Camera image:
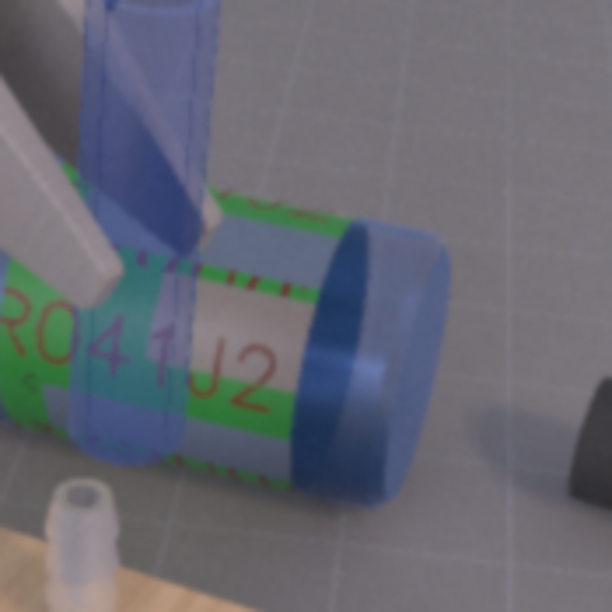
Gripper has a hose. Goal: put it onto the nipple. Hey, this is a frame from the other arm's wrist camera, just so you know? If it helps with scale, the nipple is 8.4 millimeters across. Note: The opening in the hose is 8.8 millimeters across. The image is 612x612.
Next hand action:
Shift the hose 4.7 mm left. Then slide it straight on.

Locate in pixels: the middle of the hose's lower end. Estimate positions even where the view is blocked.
[126, 432]

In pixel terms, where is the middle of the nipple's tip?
[82, 495]

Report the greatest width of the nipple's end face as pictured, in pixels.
59 px

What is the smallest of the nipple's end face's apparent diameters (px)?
34 px

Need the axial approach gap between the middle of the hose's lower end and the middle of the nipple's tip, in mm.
8.8 mm
